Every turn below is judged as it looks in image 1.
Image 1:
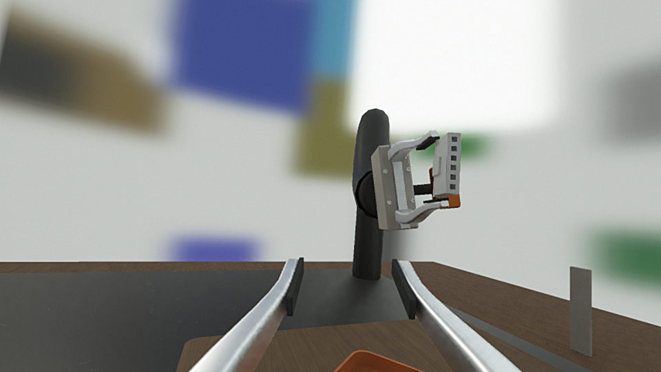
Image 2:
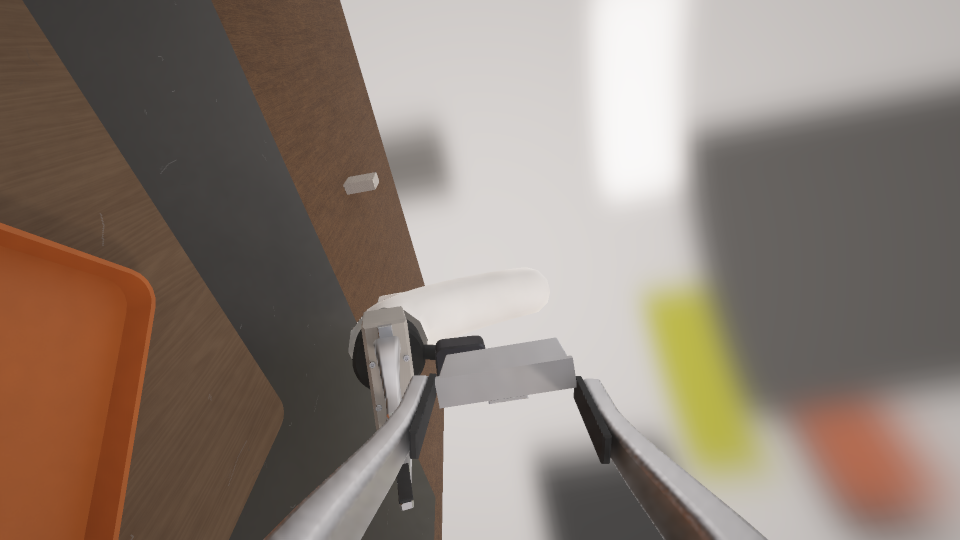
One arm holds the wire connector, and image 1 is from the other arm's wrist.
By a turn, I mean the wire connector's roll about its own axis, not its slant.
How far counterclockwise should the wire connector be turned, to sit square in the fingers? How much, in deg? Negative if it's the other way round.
+10
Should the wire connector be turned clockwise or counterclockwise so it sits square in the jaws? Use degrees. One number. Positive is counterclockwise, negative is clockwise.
+10
